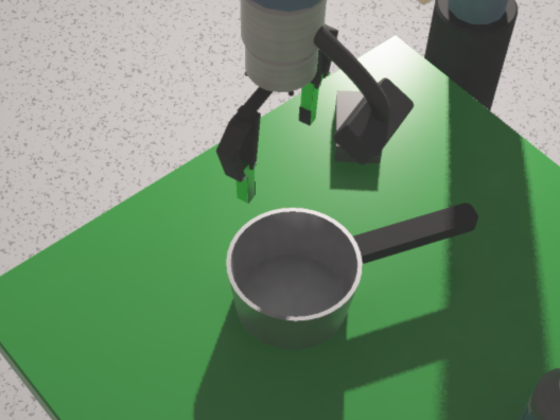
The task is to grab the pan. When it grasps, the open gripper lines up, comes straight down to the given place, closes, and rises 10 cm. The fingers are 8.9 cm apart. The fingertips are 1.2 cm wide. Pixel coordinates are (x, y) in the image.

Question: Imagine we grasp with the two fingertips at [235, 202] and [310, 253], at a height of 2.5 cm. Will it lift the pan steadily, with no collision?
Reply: No
